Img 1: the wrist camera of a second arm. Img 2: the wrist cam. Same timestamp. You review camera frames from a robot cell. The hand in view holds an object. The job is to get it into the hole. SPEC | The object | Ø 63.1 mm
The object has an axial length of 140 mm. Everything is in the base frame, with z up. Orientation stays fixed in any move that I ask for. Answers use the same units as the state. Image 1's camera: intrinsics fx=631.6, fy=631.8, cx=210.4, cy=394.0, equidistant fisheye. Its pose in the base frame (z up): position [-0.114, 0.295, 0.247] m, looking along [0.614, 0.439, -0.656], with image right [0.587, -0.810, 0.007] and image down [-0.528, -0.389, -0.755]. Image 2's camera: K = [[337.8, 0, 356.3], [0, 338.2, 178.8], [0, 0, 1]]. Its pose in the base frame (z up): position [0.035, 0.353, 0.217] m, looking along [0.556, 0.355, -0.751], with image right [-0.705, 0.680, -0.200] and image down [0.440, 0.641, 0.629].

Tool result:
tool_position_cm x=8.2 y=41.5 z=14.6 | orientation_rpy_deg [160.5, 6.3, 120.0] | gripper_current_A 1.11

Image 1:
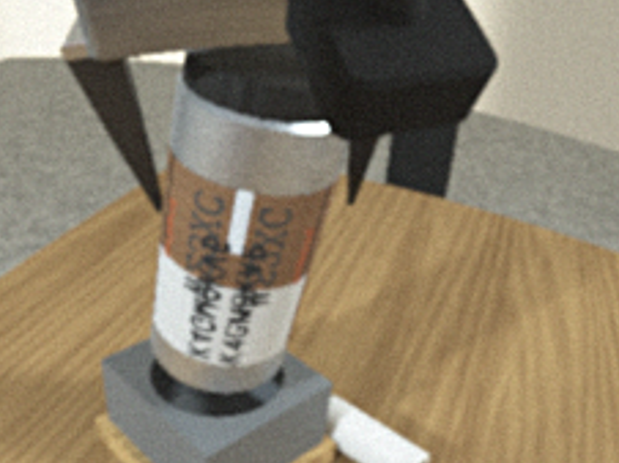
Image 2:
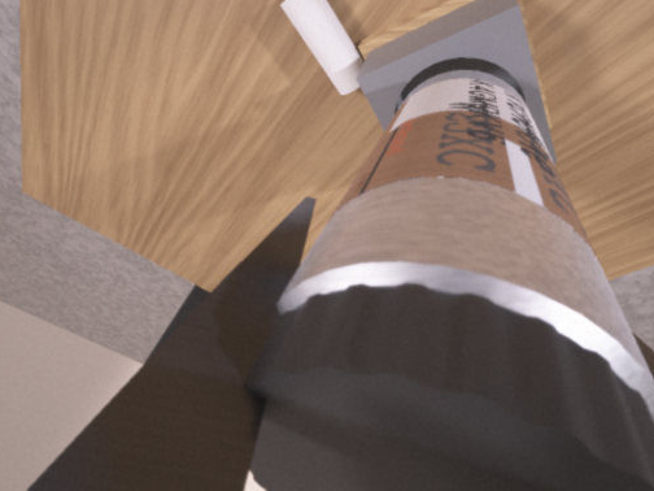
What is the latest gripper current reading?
1.11 A
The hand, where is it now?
x=8.2 y=41.5 z=14.6
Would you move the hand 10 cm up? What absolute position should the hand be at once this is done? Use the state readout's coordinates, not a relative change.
x=8.2 y=41.5 z=24.6
